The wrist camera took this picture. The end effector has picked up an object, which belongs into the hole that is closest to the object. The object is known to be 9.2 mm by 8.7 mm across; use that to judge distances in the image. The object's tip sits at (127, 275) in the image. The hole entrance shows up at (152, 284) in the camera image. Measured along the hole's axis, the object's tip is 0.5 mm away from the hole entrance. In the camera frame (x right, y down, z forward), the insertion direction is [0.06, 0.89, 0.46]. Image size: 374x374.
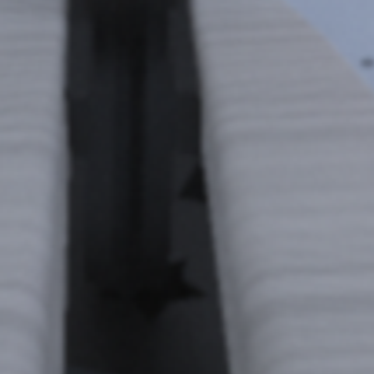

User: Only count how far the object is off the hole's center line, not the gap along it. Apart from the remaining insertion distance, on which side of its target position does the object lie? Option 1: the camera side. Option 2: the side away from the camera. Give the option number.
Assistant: 2

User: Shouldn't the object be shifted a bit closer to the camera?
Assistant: Yes

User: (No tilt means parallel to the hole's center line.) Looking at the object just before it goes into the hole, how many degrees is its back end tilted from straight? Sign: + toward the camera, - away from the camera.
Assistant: -3°

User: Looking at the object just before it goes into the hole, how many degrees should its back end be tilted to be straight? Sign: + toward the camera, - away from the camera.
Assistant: +3°

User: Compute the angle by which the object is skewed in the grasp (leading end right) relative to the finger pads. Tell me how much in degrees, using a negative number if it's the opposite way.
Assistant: -3

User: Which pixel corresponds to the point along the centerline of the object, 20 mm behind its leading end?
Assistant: (130, 114)

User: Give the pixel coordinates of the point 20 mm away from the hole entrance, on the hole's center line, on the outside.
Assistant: (144, 127)

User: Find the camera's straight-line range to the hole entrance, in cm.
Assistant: 16.2 cm

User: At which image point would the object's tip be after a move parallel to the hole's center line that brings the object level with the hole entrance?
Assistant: (127, 279)
